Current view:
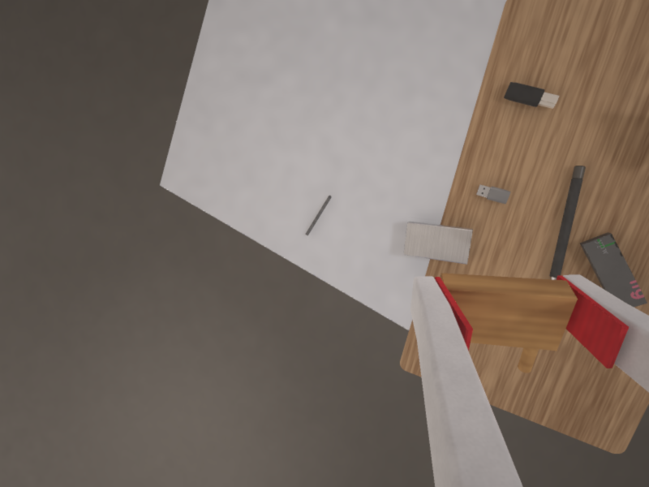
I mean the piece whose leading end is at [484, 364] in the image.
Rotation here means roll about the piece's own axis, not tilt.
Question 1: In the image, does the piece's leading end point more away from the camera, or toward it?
Away

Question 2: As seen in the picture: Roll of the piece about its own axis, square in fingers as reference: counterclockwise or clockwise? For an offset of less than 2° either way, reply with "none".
Clockwise
